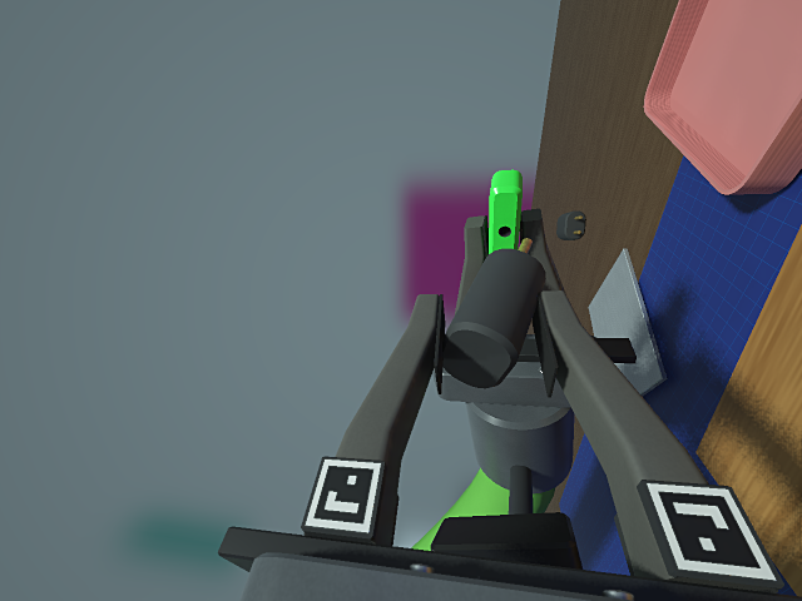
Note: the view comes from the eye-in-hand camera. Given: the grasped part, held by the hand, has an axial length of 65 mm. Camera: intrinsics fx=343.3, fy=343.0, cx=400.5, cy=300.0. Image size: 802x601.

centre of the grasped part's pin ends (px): [519, 256]
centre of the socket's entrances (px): [503, 248]
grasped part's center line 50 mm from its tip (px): [485, 332]
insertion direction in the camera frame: [0.25, -0.66, 0.71]
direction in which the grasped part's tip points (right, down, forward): [0.47, -0.67, 0.58]
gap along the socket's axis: 7.9 mm
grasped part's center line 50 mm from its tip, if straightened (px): [519, 333]
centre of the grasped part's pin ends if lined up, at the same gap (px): [503, 257]
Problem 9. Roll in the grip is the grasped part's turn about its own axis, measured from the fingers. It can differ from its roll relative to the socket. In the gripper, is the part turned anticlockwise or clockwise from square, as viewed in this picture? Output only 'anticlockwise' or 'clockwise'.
clockwise
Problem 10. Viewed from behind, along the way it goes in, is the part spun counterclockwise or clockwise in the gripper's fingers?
clockwise
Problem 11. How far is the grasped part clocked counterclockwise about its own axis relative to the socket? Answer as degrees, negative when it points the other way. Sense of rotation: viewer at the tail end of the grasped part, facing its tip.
-18
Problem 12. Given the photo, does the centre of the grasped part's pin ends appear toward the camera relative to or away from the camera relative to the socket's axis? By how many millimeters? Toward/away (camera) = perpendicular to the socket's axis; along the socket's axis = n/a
toward, 0.6 mm
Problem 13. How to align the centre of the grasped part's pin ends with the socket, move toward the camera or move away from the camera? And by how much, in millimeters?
away, 0.6 mm
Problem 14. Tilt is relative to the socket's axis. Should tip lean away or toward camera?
away
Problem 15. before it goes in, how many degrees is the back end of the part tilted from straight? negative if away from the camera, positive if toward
-3°
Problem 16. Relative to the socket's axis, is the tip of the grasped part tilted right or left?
right
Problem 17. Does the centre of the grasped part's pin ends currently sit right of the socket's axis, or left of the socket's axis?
right
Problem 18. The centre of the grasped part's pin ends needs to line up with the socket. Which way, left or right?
left
